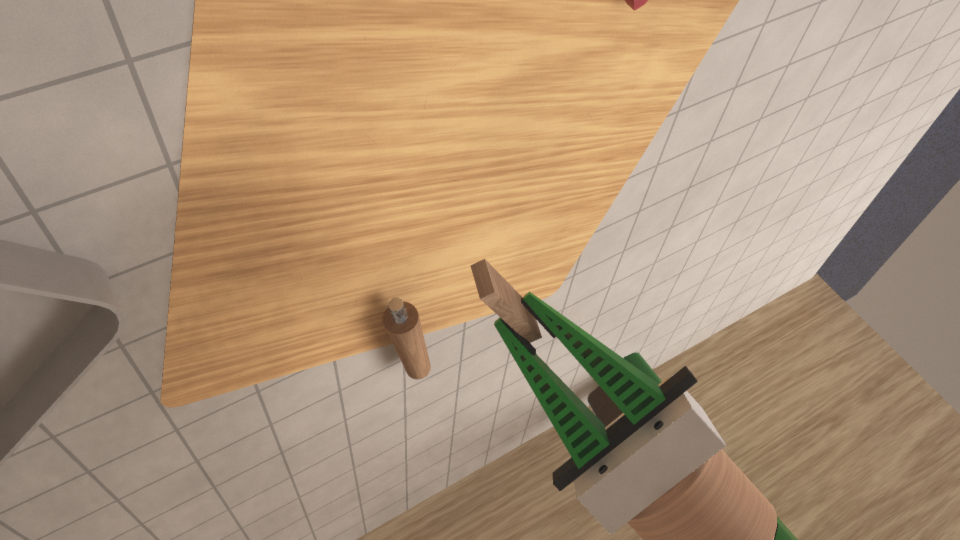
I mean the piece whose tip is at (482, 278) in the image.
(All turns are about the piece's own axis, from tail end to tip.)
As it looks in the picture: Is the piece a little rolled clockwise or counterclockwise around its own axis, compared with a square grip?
Clockwise

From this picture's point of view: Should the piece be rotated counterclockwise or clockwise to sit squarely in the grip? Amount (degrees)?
16° counterclockwise
